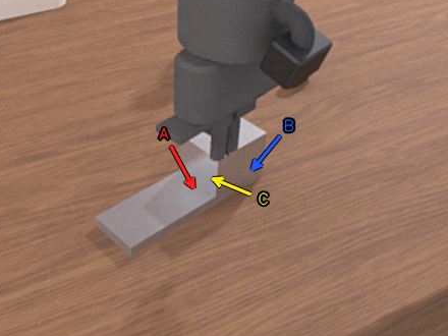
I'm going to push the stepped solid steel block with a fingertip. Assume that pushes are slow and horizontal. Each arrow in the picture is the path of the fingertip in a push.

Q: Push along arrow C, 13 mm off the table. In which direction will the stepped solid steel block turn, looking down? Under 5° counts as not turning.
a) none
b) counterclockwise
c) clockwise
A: a
